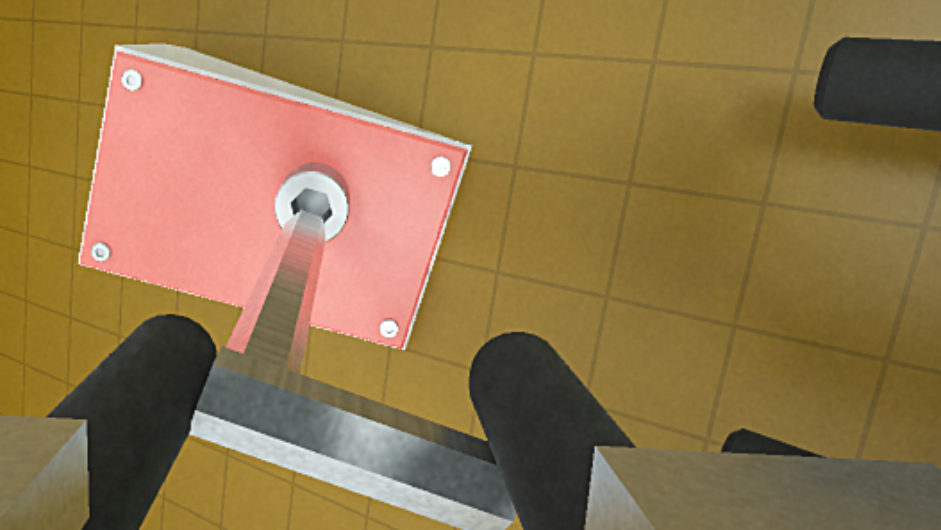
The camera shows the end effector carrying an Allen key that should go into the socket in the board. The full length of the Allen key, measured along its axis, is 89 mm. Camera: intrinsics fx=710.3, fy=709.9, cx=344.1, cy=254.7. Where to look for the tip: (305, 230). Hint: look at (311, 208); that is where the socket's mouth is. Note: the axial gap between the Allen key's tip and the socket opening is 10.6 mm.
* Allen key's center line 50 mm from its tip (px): (282, 302)
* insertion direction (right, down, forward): [0.02, -0.29, 0.96]
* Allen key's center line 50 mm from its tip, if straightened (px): (281, 315)
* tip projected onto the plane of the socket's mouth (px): (309, 218)

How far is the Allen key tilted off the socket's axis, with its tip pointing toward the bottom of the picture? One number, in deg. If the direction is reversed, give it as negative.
2

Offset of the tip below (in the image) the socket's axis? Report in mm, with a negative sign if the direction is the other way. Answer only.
2.3

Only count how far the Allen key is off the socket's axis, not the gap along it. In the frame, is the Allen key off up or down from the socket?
down

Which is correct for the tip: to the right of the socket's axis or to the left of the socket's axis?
left

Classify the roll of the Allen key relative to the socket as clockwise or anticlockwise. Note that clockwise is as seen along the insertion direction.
clockwise

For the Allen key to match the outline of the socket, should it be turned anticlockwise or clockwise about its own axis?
anticlockwise
